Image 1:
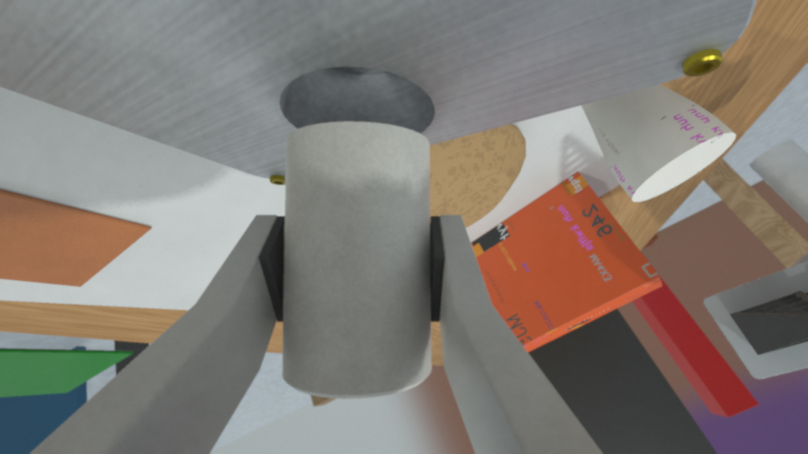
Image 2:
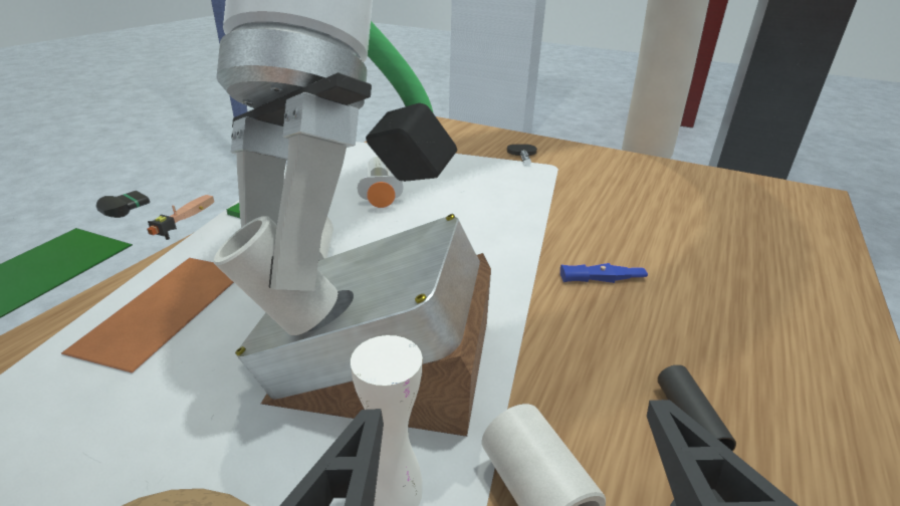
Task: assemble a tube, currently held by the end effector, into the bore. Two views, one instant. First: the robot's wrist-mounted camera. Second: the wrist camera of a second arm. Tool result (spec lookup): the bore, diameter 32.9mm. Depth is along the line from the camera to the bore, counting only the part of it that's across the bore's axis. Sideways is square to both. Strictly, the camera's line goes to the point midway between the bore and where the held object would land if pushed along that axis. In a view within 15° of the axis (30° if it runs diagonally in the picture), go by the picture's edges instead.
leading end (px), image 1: x=359, y=145
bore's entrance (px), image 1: x=358, y=114
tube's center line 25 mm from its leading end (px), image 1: x=358, y=254
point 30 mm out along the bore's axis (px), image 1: x=354, y=251
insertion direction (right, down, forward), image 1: [0.00, -0.97, 0.23]
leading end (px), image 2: x=312, y=310
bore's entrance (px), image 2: x=325, y=310
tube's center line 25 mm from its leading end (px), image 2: x=278, y=276
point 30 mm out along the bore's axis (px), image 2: x=293, y=263
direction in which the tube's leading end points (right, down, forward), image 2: [0.51, 0.70, 0.49]
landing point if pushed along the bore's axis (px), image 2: x=316, y=317
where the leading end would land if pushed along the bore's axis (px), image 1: x=359, y=126
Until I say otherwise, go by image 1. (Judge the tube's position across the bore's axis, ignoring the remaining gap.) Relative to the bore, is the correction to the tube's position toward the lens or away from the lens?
Toward the lens
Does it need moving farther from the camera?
No.
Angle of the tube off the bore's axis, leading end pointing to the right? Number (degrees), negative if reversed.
-1.4
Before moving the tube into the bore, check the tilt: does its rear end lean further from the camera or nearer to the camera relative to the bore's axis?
further
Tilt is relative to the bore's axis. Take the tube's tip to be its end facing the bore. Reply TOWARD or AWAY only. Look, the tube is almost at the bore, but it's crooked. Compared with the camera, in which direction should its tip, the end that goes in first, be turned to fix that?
AWAY
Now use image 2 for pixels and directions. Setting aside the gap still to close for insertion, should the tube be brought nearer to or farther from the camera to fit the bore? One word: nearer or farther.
farther
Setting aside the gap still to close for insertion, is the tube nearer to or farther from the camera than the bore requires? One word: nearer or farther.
nearer
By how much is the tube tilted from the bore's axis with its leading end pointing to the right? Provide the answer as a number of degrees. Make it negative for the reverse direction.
8.7
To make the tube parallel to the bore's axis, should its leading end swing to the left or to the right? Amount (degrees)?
8.7 degrees left
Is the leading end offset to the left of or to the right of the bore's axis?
left
